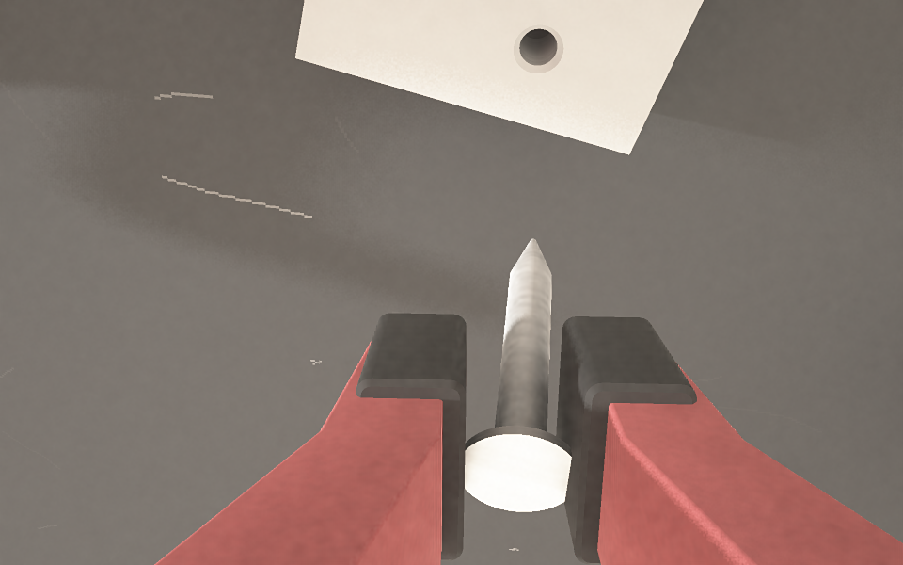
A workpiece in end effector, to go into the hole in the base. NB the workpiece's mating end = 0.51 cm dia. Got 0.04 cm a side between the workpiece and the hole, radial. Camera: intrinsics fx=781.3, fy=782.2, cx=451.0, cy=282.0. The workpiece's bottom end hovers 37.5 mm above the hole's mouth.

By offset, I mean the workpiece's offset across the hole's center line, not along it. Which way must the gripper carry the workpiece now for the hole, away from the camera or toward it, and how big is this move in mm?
Toward the camera, 10.6 mm.

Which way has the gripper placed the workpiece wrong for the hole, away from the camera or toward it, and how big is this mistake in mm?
Away from the camera, 10.6 mm.

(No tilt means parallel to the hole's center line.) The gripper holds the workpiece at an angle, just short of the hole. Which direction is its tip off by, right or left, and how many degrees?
Right, 3 degrees

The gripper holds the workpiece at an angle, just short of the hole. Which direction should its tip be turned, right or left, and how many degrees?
Left, 3 degrees

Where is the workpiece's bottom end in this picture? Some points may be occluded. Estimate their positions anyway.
(533, 241)

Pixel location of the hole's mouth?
(538, 49)

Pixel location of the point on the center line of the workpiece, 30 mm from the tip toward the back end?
(521, 415)

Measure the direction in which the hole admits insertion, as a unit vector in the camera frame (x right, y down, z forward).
[0.07, -0.62, 0.79]

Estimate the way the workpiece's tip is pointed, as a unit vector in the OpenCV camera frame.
[0.12, -0.62, 0.77]

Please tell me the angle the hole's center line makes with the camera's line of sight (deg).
22°

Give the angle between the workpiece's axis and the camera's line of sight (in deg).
35°

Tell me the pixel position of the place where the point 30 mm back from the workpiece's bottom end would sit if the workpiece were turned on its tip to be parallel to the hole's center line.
(538, 414)

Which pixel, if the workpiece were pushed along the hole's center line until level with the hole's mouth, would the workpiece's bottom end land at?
(529, 112)
